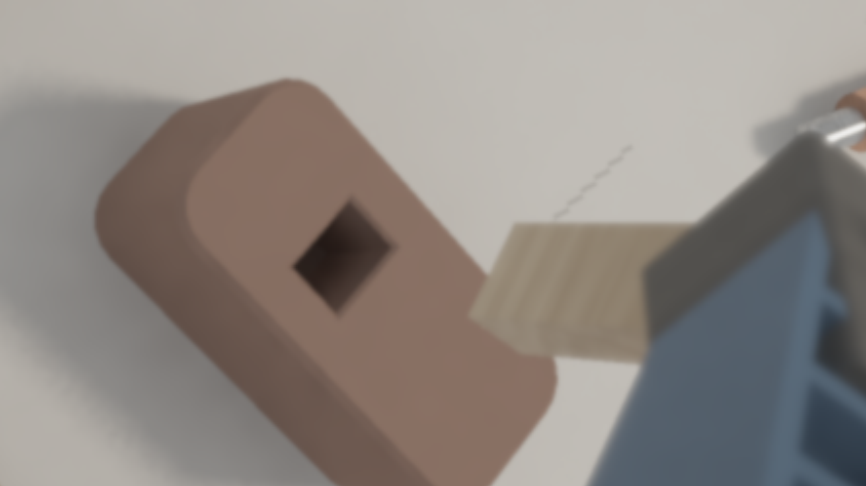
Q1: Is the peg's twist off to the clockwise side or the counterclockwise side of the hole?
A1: counterclockwise
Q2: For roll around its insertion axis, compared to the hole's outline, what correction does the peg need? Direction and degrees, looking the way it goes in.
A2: Clockwise 14°
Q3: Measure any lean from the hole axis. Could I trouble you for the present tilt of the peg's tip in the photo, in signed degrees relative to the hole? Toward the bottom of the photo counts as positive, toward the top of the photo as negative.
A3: -4°
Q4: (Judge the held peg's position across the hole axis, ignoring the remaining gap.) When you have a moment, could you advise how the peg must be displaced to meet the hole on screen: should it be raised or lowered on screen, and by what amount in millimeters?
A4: Raised, 4 mm
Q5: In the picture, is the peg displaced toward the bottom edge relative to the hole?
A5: Yes
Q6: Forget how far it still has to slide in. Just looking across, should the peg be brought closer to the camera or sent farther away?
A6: farther away
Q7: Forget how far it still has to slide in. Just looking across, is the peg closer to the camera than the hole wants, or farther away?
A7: closer
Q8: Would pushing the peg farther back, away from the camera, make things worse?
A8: No
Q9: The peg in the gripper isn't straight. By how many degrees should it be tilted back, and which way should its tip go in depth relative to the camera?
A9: 3°, tip away from the camera
